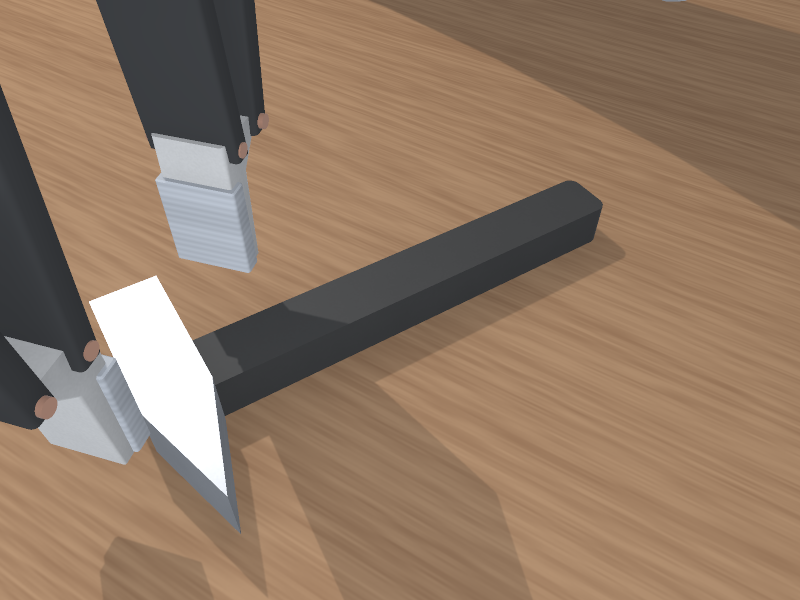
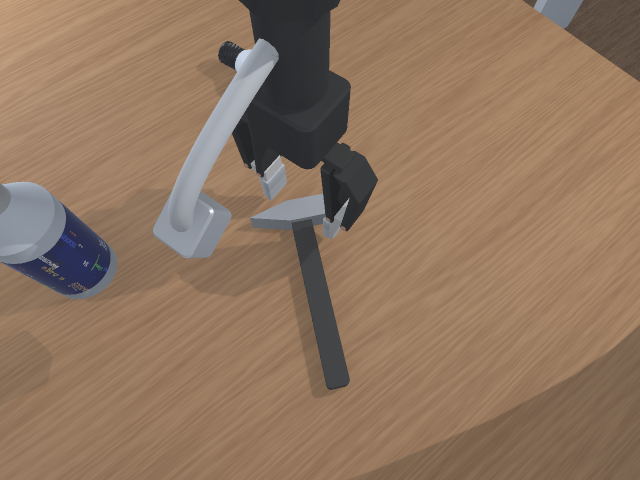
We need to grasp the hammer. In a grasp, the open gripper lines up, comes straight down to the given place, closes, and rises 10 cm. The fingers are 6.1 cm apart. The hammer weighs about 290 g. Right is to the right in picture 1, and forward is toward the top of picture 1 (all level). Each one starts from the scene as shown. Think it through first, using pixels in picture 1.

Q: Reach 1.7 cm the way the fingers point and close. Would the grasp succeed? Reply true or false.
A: Open fingertips: (127, 454) and (223, 302)
Their height above the table: 1.2 cm
Way in: clear.
The fingers overlap it by 1.0 cm from their tips.
Width at the pads: 4.7 cm
Once gripped, the pads press on it about 30° from head-on.
Weight: about 290 g
Center of mass: (198, 370), 0.7 cm horizontally from the middle of where it's gripped
The pads can hold that.
Answer: true

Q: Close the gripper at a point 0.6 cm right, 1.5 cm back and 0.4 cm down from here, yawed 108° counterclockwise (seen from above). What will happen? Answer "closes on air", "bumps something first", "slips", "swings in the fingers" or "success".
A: Open fingertips: (69, 389) and (286, 385)
Their height above the table: 2.5 cm
Way in: clear.
Between the pads: nothing. They close 0.3 cm short of it.
Answer: closes on air

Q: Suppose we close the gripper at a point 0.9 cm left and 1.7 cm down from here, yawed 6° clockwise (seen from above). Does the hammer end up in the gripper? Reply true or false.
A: Open fingertips: (88, 451) and (206, 304)
Their height above the table: 1.2 cm
Way in: clear.
The fingers overlap it by 1.1 cm from their tips.
Width at the pads: 4.1 cm
Once gripped, the pads press on it about 15° from head-on.
Weight: about 290 g
Center of mass: (198, 370), 1.2 cm horizontally from the middle of where it's gripped
The pads can hold that.
Answer: true

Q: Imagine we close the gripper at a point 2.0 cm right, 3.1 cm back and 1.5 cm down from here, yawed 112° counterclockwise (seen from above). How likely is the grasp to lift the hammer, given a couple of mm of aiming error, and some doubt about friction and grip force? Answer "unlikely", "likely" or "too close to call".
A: Open fingertips: (113, 464) and (334, 447)
Their height above the table: 1.4 cm
Way in: clear.
The fingers overlap it by 0.9 cm from their tips.
Width at the pads: 2.7 cm
Once gripped, the pads press on it about 15° from head-on.
Weight: about 290 g
Center of mass: (198, 370), 3.2 cm horizontally from the middle of where it's gripped
The pads can hold that.
Answer: likely
